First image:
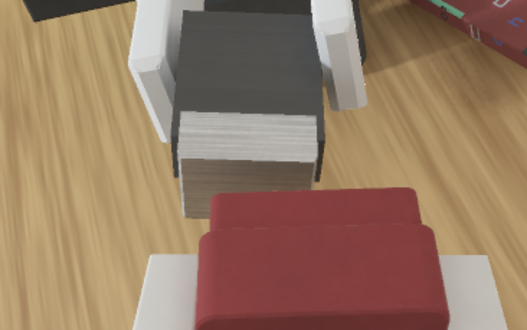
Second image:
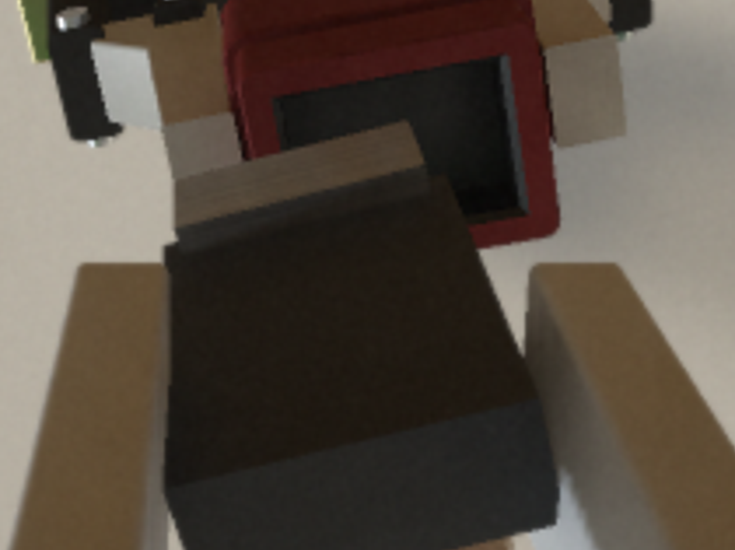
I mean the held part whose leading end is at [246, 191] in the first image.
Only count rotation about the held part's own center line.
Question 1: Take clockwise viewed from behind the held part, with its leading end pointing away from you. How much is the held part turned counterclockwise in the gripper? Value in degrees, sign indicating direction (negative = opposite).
15
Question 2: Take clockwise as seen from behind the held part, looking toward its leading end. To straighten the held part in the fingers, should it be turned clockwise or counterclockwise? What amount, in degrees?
15 degrees clockwise
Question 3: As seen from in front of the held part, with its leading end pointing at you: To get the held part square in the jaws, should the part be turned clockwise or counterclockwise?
Counterclockwise
